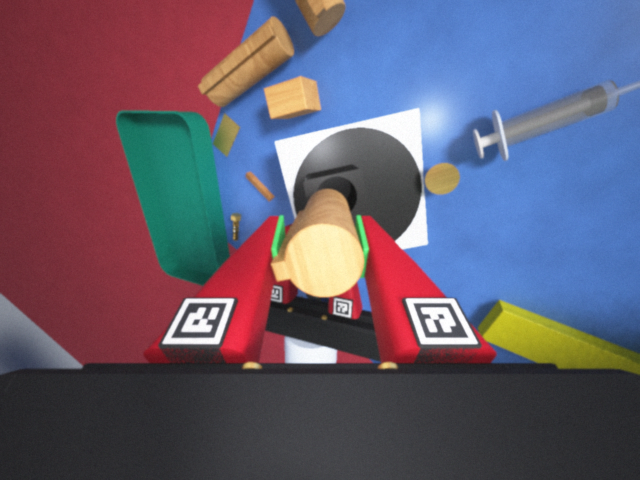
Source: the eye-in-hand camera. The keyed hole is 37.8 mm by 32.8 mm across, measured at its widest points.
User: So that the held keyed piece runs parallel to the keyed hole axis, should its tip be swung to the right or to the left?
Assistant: left
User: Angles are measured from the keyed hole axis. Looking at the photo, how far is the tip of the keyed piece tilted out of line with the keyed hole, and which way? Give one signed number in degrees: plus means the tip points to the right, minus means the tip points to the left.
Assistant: 3°
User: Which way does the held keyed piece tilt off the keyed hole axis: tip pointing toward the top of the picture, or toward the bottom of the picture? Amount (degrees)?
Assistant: down, 1°
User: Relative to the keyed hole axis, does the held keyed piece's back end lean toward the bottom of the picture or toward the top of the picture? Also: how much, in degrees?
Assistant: up, 1°
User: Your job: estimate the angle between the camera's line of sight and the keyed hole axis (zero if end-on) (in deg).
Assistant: 12°
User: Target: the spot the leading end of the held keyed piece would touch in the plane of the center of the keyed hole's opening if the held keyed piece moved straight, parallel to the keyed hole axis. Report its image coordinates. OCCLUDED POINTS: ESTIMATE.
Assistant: (326, 206)
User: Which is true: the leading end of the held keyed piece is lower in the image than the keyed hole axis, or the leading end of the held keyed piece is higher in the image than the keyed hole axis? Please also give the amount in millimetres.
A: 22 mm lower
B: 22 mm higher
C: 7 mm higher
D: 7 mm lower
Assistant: D
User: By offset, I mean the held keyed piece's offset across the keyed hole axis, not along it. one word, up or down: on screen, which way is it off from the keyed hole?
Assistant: down
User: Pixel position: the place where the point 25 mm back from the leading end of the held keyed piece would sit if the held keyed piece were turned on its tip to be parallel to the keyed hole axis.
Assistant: (328, 219)
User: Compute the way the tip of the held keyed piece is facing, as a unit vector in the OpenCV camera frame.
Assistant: [0.04, -0.33, 0.94]
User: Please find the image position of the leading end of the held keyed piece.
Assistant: (327, 209)
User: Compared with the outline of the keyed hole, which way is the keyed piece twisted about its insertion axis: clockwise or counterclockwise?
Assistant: It's twisted counterclockwise.
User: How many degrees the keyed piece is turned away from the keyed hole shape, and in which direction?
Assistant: 2° counterclockwise
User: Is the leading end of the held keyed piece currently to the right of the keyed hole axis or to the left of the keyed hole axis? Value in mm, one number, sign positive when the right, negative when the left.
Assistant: -7
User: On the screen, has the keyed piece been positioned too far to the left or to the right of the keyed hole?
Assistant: It has been positioned too far to the left.
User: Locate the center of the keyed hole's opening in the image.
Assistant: (336, 197)
